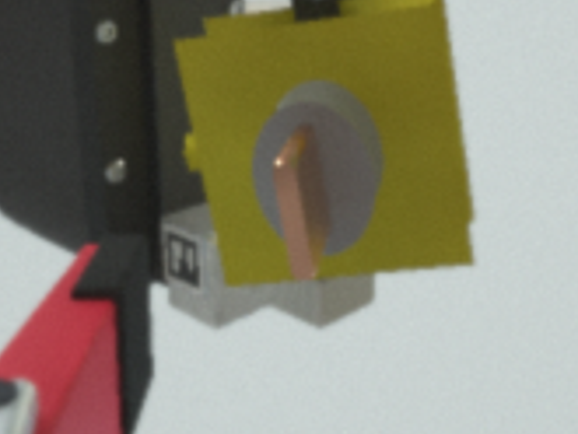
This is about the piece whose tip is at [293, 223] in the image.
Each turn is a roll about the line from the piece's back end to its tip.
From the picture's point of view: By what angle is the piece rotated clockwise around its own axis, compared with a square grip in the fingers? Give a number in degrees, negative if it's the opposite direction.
-9.4

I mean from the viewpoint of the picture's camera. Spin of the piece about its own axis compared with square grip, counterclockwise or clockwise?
Counterclockwise

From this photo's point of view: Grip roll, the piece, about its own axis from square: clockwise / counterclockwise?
Counterclockwise
